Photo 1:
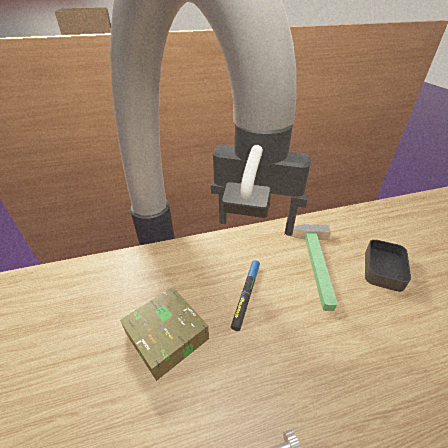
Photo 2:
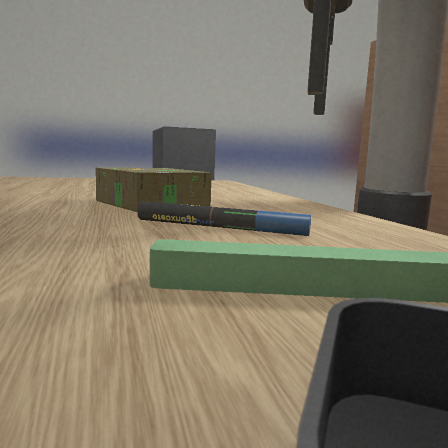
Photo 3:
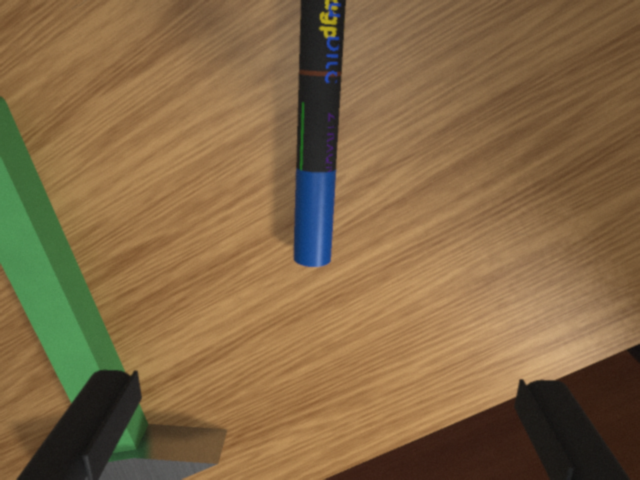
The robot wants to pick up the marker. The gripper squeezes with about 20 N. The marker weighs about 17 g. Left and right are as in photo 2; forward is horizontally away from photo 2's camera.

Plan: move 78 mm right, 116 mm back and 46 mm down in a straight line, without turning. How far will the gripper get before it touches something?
All the way
